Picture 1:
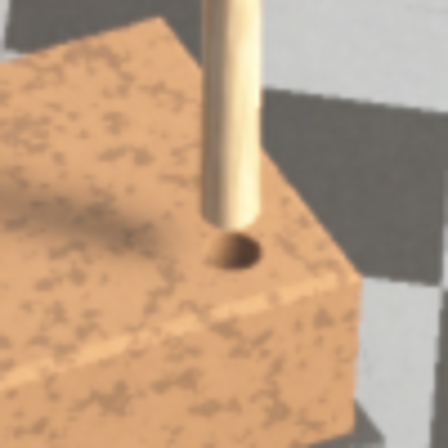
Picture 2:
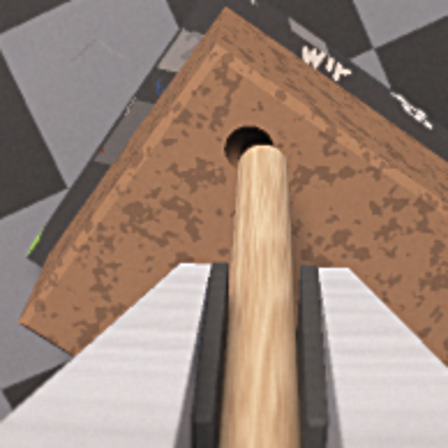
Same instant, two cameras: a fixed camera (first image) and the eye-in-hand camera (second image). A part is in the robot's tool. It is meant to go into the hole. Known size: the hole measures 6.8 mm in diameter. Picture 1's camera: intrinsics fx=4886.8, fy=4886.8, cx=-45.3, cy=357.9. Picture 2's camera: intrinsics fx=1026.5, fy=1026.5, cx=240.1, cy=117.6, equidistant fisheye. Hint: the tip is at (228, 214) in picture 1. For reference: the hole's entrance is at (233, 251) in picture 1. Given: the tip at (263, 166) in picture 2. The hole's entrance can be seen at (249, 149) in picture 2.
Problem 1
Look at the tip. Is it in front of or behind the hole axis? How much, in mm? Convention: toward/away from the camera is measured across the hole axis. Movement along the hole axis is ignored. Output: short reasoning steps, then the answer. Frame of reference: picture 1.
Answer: Picture 1: tip at (228, 214), hole at (233, 251)
Picture 2: tip at (263, 166), hole at (249, 149)
Let g be the gap along the axis, d the offset away from picture 1's camera, and s the offset to the right in picture 1
s ≈ -0.8 mm
In picture 1 it looks 4.2 mm out along the axis: 0.76 g + 0.65 d = 4.2
In picture 2 it looks 2.0 mm across the axis (right is positive): -0.86 d - 0.52 s = 2.0
Solving: g = 7.1 mm, d = -1.8 mm
So: 1.8 mm in front
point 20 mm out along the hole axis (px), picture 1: (239, 116)
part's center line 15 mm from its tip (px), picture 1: (229, 112)
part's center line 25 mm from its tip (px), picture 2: (262, 255)
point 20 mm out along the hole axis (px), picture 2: (244, 207)
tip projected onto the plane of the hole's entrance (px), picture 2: (264, 148)
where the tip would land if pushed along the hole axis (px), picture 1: (226, 262)
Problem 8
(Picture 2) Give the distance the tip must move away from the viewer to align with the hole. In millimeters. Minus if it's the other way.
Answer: 0.3
